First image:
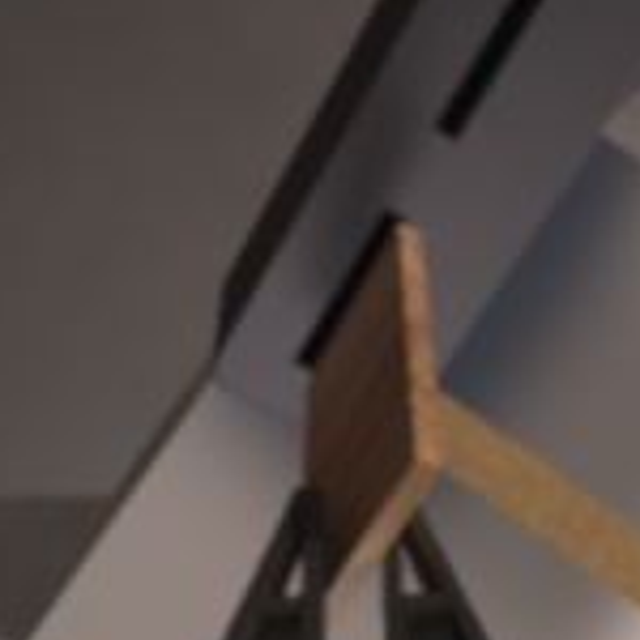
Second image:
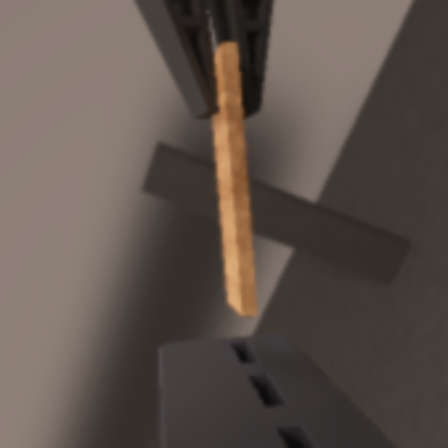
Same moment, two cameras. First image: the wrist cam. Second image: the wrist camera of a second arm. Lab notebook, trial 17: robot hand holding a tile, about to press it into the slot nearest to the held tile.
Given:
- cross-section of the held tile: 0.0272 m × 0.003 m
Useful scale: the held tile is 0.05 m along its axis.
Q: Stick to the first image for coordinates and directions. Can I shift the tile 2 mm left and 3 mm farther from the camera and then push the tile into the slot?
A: Yes. It's already straight, so go ahead.
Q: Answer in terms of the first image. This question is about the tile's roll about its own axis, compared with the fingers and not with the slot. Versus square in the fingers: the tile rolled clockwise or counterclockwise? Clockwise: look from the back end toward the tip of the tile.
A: clockwise
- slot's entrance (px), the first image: [347, 295]
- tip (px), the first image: [361, 310]
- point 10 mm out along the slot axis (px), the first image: [347, 332]
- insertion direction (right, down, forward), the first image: [-0.03, -0.58, 0.82]
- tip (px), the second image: [241, 308]
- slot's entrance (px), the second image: [244, 351]
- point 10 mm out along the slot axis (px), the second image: [240, 304]
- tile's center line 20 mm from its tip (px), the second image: [234, 210]
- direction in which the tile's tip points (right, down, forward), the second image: [0.07, 0.97, 0.23]
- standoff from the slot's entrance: 10 mm
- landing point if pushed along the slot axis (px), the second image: [245, 354]
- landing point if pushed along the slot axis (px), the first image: [360, 274]
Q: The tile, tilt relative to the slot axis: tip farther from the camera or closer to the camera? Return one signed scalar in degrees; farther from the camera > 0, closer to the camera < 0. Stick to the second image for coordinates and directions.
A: 0
